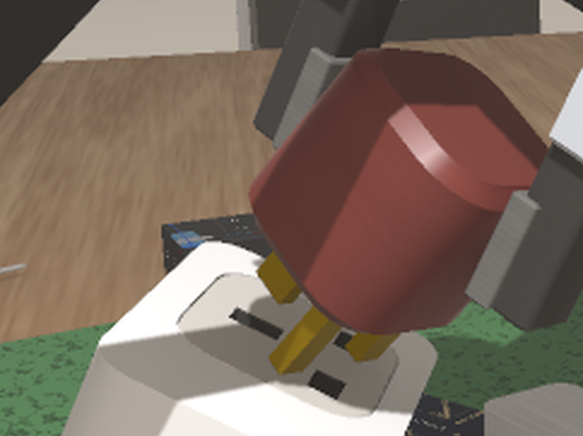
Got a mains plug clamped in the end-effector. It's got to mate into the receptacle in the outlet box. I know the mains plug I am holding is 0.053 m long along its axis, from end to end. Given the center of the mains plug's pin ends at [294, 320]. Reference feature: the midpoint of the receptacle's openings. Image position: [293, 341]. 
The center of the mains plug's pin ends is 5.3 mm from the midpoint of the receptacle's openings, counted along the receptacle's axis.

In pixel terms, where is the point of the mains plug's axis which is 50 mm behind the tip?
[461, 128]
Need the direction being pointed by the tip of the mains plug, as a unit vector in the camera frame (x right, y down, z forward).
[-0.60, 0.67, 0.45]
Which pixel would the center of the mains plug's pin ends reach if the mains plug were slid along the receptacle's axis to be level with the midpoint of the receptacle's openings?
[283, 344]
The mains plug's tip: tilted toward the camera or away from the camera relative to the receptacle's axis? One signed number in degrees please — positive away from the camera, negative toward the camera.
10.0
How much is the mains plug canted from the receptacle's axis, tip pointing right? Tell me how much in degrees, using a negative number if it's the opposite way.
-14.6
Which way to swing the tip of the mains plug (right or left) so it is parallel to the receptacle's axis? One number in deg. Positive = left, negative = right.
-14.6
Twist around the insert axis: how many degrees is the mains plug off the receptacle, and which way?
28.3°, clockwise
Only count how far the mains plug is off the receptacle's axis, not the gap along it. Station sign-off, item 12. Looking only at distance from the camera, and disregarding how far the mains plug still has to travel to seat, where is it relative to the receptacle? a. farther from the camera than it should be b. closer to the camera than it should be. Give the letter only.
b
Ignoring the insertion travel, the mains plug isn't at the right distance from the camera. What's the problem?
It's too close to the camera.
